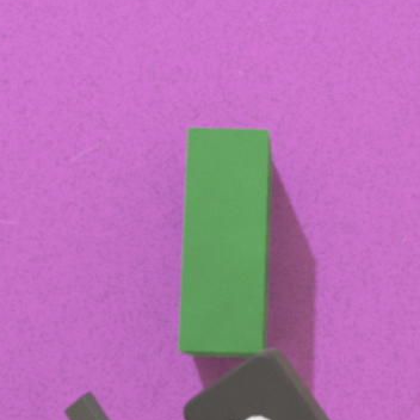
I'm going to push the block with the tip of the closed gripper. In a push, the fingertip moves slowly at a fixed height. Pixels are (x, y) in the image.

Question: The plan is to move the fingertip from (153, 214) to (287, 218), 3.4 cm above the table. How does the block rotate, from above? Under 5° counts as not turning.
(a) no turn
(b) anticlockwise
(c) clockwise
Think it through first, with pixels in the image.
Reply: In the image, it goes mostly right.
The center of mass is at (228, 247).
The push's line passes above the center of mass.
Pushing right, above the center of mass, turns it clockwise.
Answer: c
